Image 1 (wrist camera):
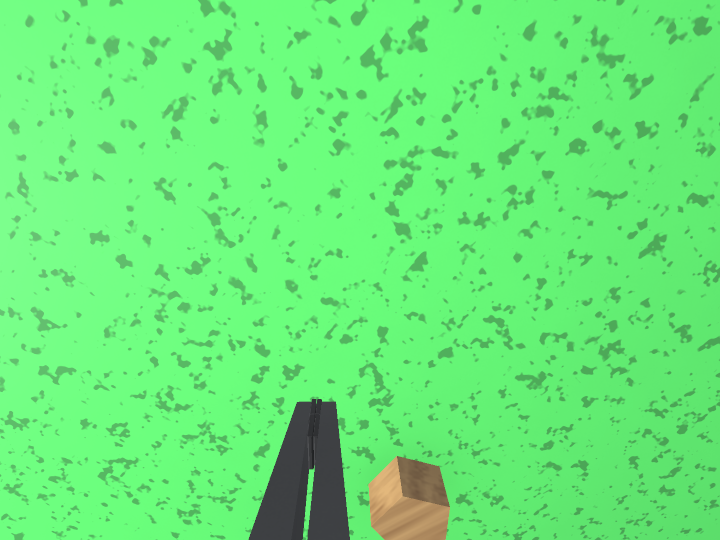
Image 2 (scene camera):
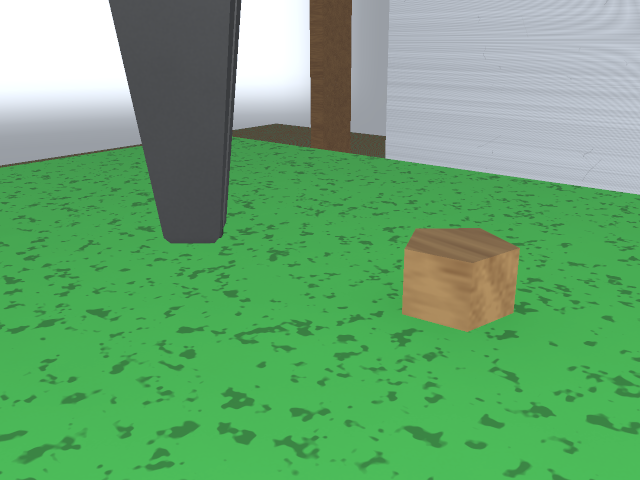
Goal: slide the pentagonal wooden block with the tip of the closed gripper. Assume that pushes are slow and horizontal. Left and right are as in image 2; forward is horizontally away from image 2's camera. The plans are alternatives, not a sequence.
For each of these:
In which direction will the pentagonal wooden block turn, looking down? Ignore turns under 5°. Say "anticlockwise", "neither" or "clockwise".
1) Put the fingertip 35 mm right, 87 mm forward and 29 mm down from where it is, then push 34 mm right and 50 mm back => anticlockwise
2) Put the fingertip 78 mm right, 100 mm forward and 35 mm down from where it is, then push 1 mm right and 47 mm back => neither
